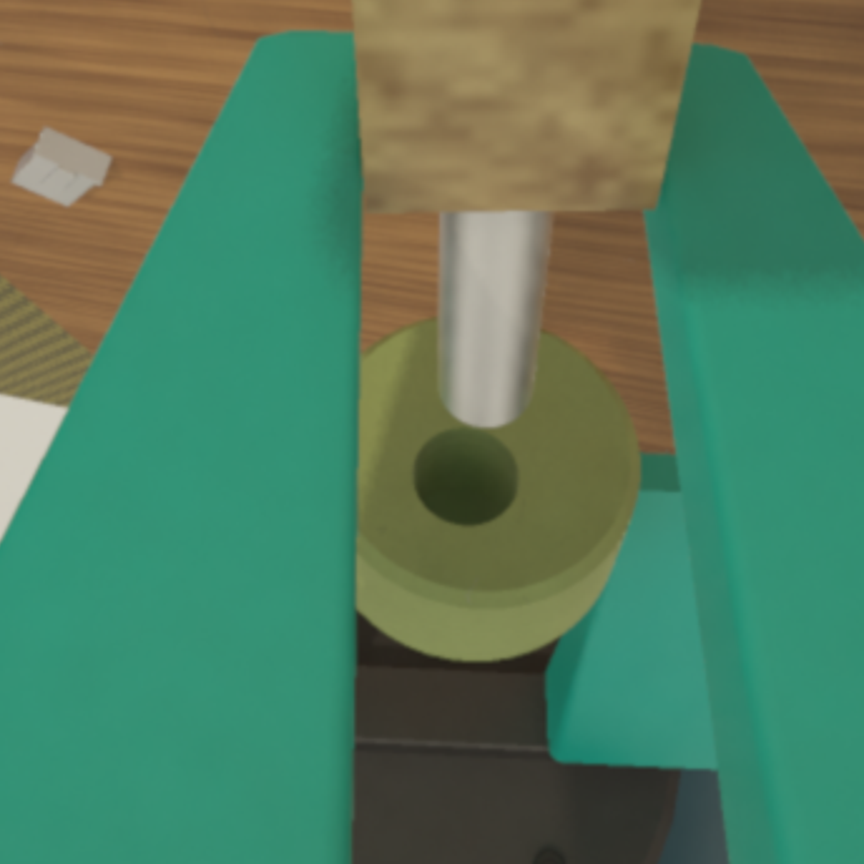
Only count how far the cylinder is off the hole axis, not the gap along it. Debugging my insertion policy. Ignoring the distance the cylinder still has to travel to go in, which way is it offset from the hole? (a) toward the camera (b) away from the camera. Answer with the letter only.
a

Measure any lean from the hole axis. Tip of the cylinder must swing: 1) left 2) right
1
